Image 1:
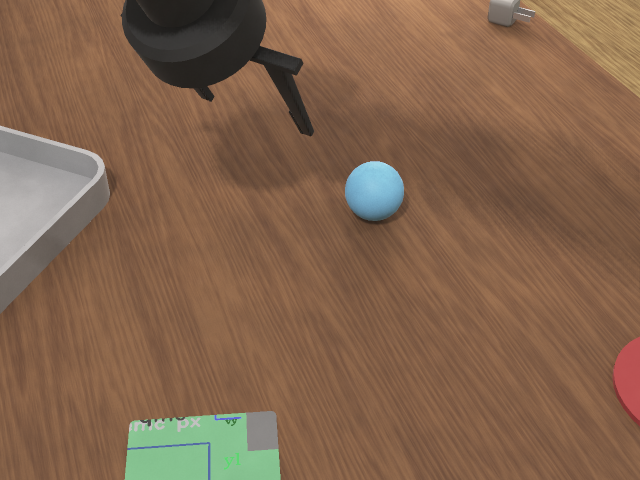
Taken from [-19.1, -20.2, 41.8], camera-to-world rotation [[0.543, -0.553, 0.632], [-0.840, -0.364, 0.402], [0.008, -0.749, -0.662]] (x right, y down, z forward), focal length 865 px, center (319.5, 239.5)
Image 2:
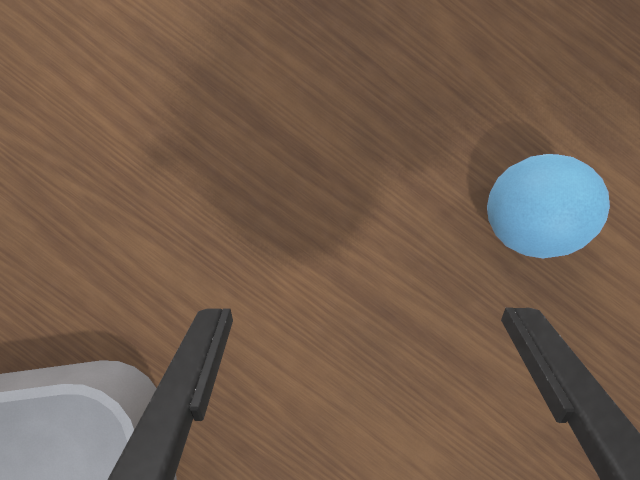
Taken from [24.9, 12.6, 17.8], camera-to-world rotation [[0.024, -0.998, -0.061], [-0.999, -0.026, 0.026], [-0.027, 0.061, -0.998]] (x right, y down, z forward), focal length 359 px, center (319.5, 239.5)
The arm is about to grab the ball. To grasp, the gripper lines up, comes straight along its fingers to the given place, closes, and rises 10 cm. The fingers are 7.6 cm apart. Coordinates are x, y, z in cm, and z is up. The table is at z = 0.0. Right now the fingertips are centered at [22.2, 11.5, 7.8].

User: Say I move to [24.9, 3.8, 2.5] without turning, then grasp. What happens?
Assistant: It's held firmly, and lifts cleanly.

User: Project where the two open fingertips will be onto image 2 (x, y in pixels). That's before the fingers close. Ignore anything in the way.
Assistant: [448, 223] and [631, 221]
